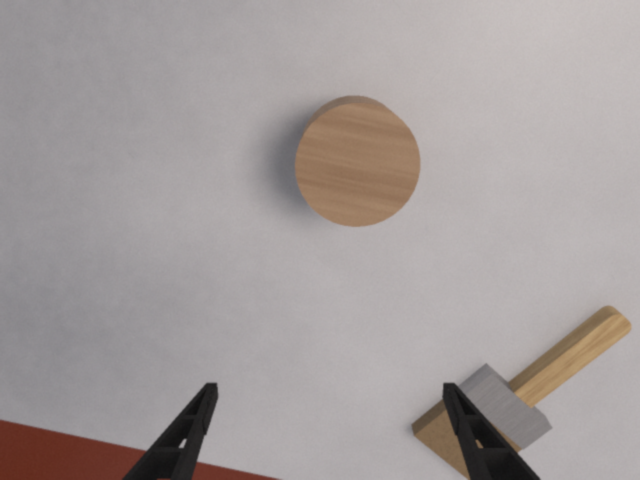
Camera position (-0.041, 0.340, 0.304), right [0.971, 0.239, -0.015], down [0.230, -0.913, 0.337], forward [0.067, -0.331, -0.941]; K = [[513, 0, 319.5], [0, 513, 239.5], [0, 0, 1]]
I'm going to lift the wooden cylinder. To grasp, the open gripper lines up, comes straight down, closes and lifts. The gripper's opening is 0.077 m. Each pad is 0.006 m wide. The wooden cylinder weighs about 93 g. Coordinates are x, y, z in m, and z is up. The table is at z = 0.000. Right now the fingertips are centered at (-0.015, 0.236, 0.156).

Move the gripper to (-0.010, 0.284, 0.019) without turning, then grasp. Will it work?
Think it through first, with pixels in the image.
Open fingertips: (289, 174) and (426, 173)
Their height above the table: 0.019 m
Way in: clear.
The fingers overlap it by 0.031 m from their tips.
Width at the pads: 0.060 m
Once gripped, the pads press on it about 15° from head-on.
Weight: about 93 g
Center of mass: (355, 158), 0.010 m horizontally from the middle of where it's gripped
The pads can hold that.
Answer: Yes

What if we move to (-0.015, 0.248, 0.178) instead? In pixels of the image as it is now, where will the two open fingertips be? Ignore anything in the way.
(210, 400) and (472, 400)

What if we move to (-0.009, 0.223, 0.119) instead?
(242, 363) and (425, 362)

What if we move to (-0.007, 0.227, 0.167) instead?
(227, 438) and (461, 438)

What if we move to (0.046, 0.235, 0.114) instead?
(375, 361) and (556, 361)
